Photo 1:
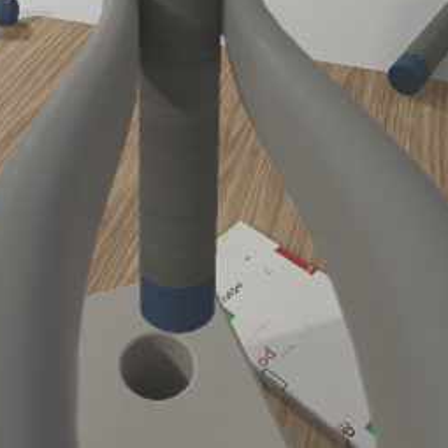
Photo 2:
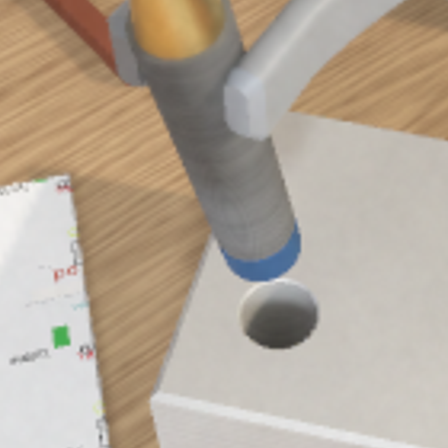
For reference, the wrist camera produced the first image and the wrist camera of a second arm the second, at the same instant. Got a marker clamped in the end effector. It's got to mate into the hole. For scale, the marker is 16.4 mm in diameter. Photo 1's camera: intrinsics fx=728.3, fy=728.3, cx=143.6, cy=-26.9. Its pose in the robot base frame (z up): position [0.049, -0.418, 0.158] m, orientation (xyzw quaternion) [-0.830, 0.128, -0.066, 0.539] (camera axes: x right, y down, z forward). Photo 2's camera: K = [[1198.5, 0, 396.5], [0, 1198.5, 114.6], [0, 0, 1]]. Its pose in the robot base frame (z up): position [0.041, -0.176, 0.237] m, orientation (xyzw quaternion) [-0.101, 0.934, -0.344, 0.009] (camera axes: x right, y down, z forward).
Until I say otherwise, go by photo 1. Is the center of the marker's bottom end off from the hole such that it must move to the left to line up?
Yes

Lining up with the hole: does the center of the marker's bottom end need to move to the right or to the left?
Left

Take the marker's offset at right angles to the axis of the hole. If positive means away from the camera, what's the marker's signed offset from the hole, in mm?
-2.0 mm

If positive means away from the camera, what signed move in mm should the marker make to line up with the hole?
+2.0 mm

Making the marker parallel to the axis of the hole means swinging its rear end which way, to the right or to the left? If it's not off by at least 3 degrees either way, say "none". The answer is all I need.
none

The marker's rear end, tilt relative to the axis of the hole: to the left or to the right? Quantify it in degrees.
Right, 1 degree

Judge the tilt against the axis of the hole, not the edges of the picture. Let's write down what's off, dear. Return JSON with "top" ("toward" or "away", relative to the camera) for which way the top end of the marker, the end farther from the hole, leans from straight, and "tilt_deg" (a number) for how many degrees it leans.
{"top": "away", "tilt_deg": 11}

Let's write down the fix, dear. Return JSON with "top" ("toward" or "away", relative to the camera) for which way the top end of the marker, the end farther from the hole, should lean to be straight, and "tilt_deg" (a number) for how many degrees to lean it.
{"top": "toward", "tilt_deg": 11}
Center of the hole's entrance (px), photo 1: (157, 364)
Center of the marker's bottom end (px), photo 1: (177, 309)
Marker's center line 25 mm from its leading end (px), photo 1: (178, 206)
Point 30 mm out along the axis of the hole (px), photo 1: (154, 267)
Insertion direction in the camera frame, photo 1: [0.03, 0.91, 0.41]
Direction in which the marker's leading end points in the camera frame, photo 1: [0.00, 0.97, 0.23]
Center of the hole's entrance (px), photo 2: (278, 313)
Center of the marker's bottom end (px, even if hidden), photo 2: (263, 247)
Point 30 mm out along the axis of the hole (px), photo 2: (275, 235)
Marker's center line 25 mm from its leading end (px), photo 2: (242, 192)
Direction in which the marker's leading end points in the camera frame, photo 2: [0.06, 0.52, 0.85]
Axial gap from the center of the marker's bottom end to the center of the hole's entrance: 19.7 mm
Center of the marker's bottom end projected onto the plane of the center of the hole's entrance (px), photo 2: (266, 297)
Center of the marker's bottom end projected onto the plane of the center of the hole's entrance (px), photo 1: (178, 372)

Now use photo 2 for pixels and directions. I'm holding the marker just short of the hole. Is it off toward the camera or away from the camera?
It's off away from the camera.

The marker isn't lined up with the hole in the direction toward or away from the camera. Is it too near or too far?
Too far
